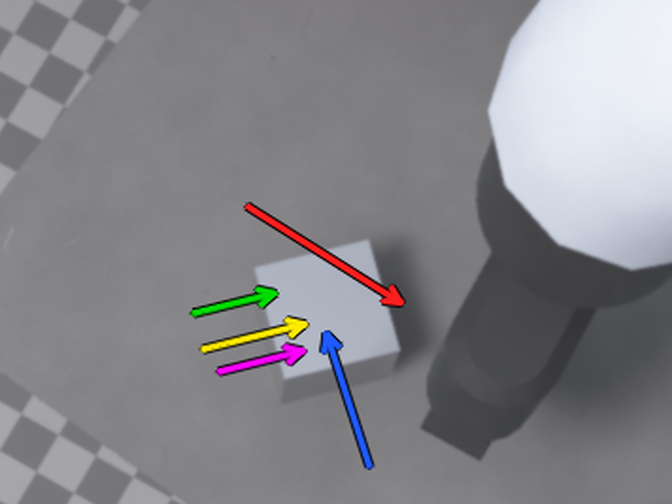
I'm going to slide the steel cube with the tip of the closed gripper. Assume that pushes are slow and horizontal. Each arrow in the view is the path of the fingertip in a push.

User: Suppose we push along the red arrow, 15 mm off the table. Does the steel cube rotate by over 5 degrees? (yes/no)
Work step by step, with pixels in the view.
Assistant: The push goes from (248, 206) to (400, 302).
In the view, it goes mostly right.
The center of mass is at (323, 324).
The push's line passes above the center of mass.
Pushing right, above the center of mass, turns it clockwise.
Answer: yes
